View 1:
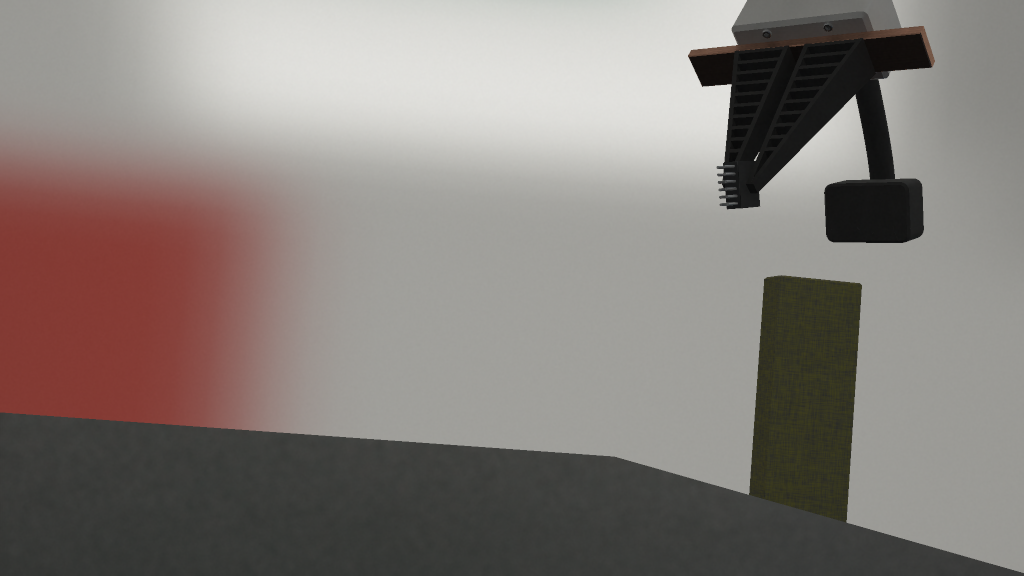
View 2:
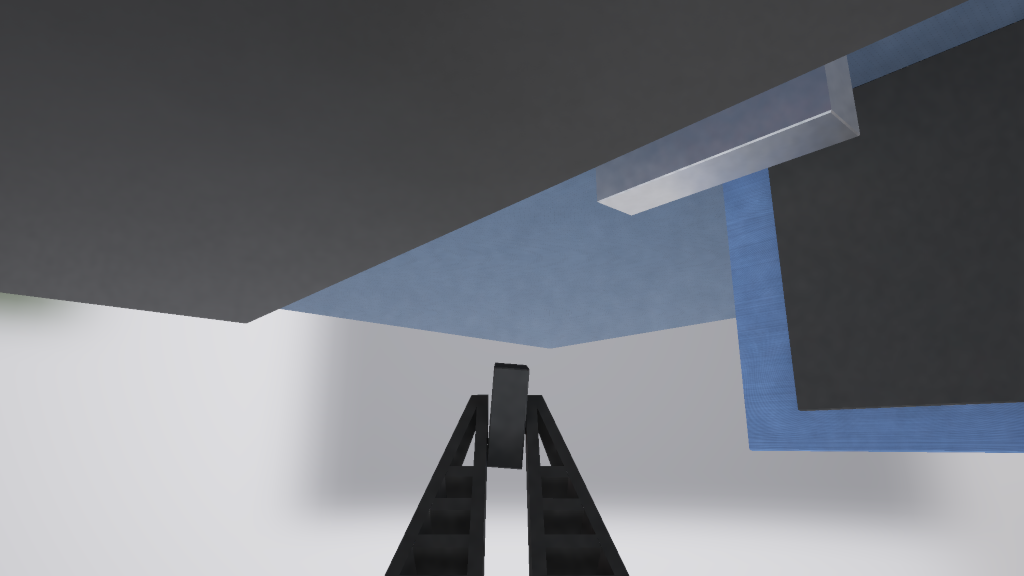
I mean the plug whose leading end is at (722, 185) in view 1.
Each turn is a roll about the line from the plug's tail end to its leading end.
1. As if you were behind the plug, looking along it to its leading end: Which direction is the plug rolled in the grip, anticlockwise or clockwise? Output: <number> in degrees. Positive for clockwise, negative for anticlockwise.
4
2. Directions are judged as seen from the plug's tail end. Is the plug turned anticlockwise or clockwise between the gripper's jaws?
Clockwise
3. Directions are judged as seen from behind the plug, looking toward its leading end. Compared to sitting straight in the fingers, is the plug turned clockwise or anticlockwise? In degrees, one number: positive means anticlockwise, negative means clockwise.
-4
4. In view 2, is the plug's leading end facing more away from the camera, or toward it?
Away
